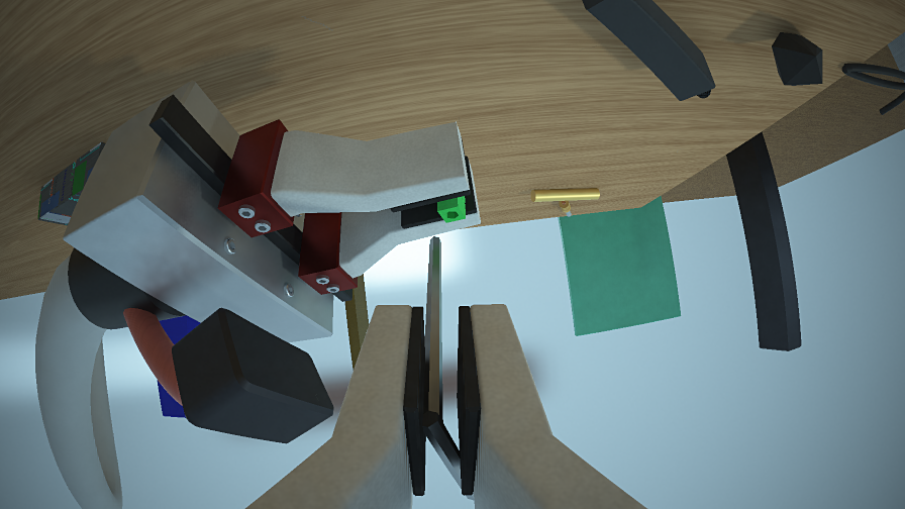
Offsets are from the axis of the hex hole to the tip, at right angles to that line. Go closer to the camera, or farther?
Closer.
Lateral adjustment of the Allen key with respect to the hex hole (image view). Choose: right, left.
Right
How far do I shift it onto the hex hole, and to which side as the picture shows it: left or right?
5.0 mm to the right
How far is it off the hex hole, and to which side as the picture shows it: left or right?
5.0 mm to the left
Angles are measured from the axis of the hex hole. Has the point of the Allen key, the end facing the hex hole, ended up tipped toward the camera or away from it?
Away from it
